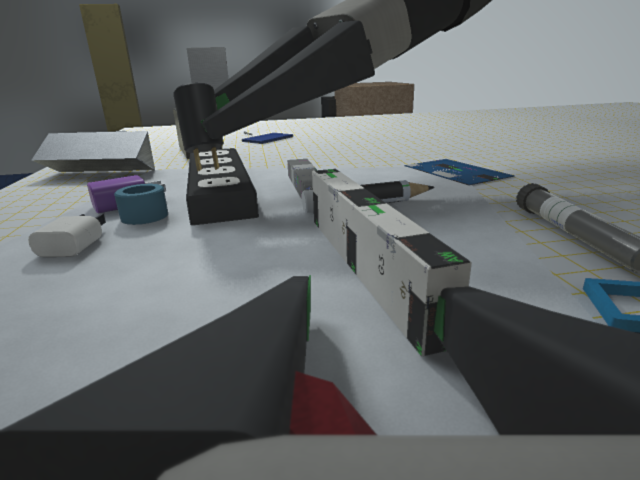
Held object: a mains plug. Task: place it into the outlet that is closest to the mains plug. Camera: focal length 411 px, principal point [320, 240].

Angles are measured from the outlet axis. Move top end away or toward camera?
toward
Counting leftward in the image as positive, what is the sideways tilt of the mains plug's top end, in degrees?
3°
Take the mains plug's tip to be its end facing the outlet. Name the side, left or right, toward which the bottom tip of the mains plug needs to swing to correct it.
left
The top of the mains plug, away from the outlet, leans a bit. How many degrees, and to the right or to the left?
3° to the left
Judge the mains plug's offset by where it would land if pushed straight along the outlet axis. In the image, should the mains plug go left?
No
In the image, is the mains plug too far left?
Yes
